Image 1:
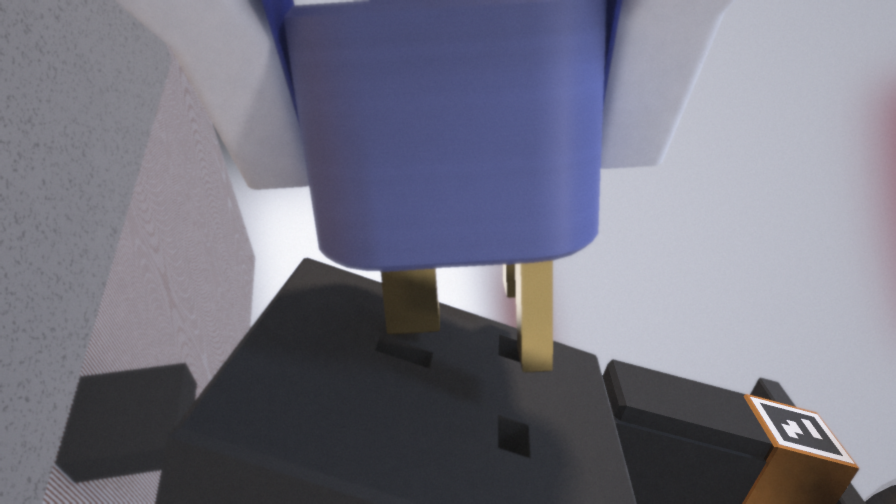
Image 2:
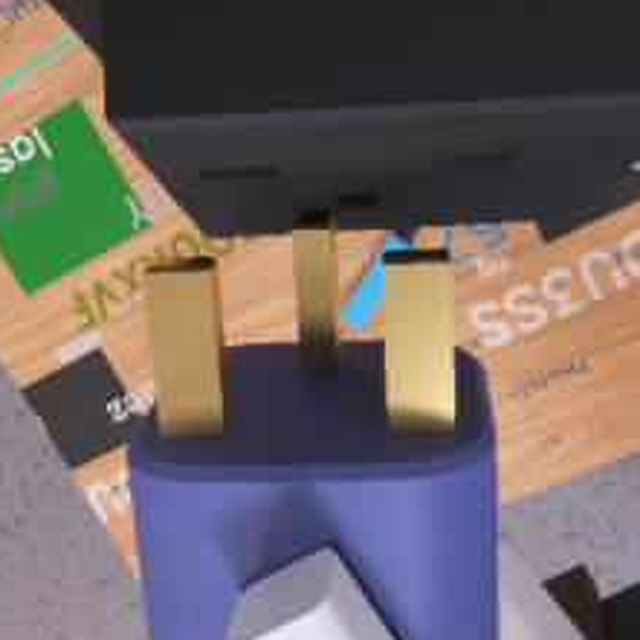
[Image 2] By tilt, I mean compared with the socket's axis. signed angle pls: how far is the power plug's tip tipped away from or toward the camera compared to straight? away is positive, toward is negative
-22°

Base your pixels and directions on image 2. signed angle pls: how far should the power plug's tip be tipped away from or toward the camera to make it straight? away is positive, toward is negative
+22°

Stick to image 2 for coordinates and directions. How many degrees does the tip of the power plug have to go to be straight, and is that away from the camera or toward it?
22°, away from the camera

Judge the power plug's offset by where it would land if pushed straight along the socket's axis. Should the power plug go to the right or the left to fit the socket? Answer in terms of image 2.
It should go to the right.

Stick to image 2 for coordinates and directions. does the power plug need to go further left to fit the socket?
no

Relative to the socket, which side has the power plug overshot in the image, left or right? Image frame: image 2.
Left
